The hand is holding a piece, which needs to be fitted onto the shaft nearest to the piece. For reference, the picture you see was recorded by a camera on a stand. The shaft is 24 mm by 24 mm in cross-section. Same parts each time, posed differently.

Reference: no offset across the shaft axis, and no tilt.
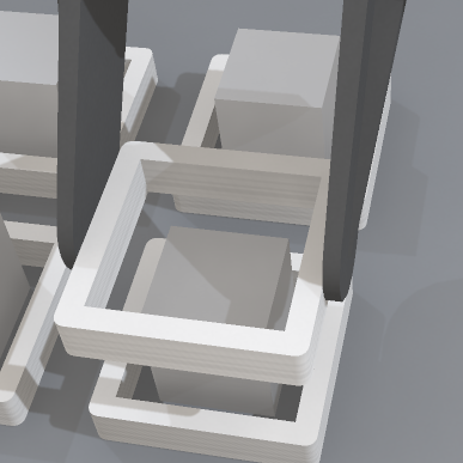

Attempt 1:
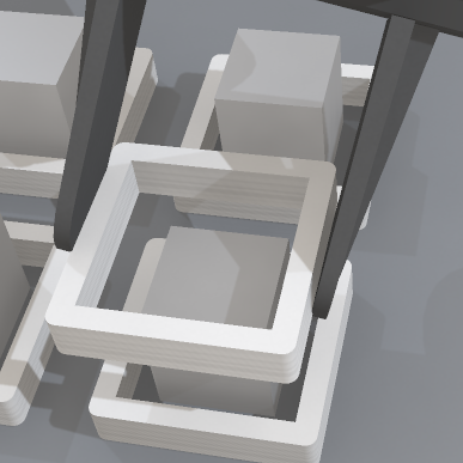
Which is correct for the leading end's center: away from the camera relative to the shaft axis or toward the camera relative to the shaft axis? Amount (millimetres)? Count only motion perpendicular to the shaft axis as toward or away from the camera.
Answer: 2.5 mm away
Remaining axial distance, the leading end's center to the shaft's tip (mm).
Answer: 0.4 mm

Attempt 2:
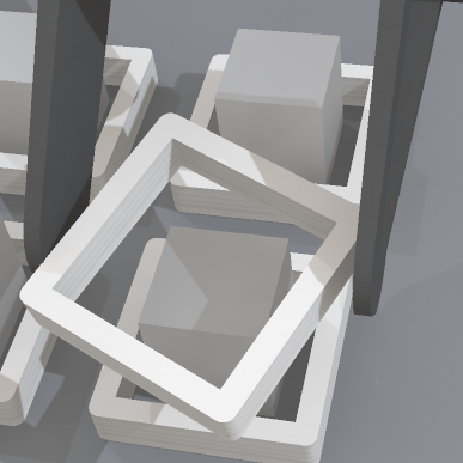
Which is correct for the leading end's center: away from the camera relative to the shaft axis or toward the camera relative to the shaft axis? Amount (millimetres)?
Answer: 6.3 mm toward
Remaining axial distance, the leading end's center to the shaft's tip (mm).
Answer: 8.5 mm

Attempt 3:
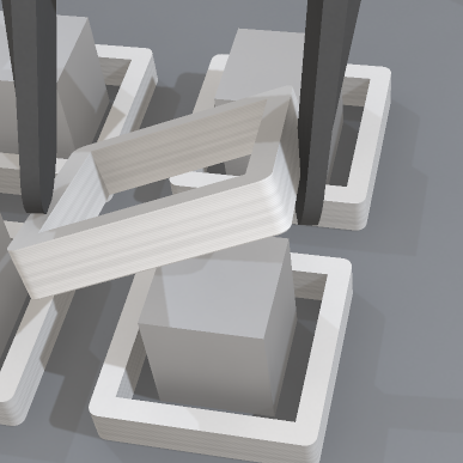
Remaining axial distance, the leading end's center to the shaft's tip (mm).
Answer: 20.6 mm

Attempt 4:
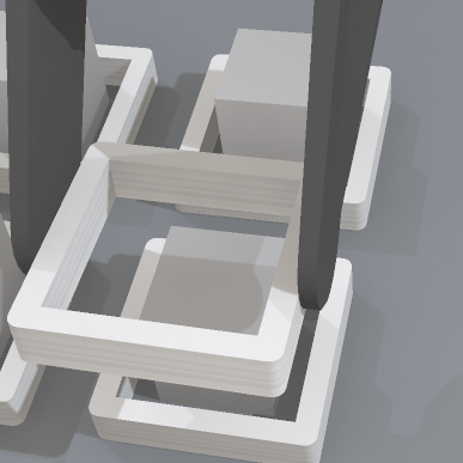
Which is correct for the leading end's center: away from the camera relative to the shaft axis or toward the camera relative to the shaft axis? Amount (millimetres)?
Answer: 8.9 mm toward
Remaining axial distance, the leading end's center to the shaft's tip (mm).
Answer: 13.6 mm

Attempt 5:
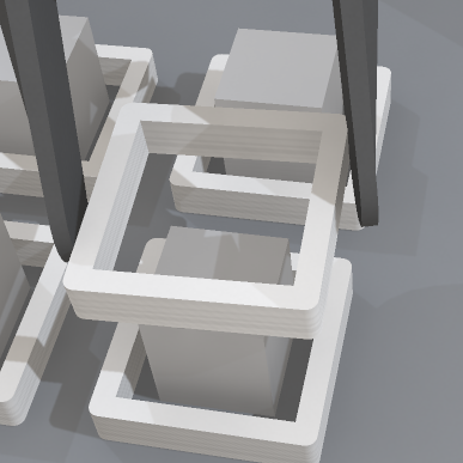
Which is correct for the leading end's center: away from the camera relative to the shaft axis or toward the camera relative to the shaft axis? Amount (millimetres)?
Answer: 6.3 mm away
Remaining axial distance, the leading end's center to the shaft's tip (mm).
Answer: 7.0 mm

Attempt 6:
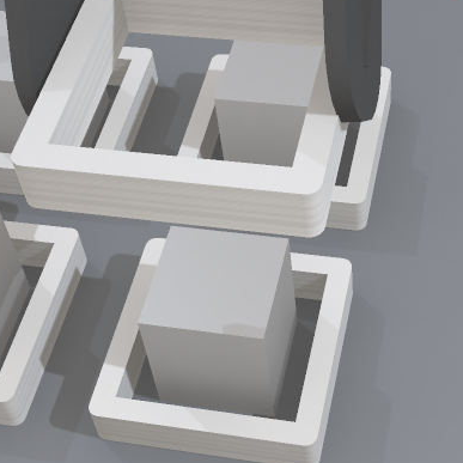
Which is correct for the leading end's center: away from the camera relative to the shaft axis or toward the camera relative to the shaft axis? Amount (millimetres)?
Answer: 3.0 mm toward
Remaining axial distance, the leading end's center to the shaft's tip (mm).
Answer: 45.3 mm

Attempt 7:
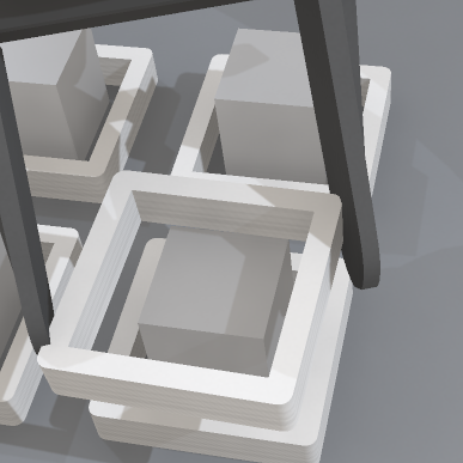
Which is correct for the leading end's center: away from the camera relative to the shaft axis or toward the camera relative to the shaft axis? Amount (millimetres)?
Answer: 6.9 mm toward
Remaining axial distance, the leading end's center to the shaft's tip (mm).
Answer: 1.4 mm
